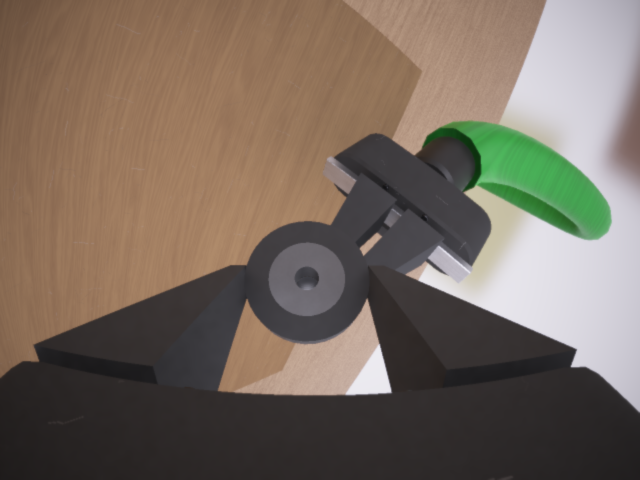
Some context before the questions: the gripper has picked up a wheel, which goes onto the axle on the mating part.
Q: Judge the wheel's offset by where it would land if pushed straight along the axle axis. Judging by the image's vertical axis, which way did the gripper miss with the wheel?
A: Down
